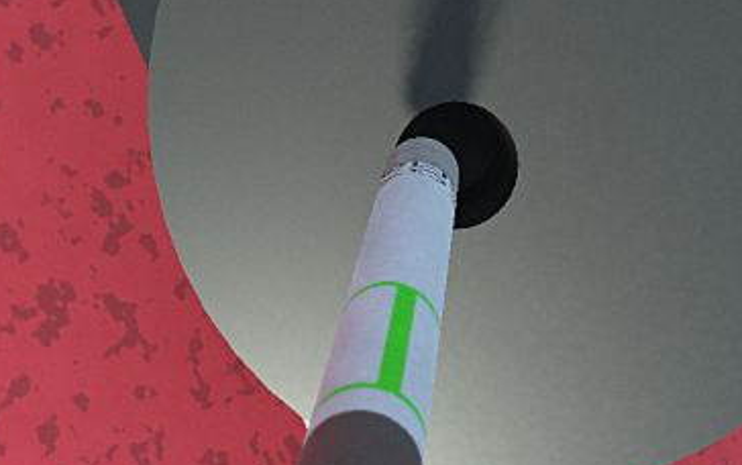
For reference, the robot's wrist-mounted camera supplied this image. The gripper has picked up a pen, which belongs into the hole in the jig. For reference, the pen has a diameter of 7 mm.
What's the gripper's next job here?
Swing the pen's back end 4° right and 9° up in the image, pivoting on its leading end. Move the pen 4 mm right. Then guide it straight in.
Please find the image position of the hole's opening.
(455, 166)
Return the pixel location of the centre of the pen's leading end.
(422, 172)
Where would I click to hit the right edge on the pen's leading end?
(448, 172)
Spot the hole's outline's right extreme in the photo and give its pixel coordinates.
(518, 165)
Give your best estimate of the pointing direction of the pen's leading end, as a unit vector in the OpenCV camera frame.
[0.04, -0.41, 0.91]
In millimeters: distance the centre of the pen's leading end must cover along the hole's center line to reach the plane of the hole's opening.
Can't tell exactly from nearly end-on: probably 9 to 28 mm. A look from the side would help.
